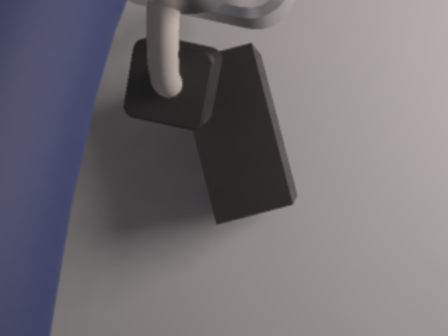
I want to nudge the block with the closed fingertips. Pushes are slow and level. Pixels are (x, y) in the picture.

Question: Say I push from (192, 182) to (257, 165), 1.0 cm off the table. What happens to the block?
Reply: It slides, and turns counterclockwise by about 40° (seen from above).
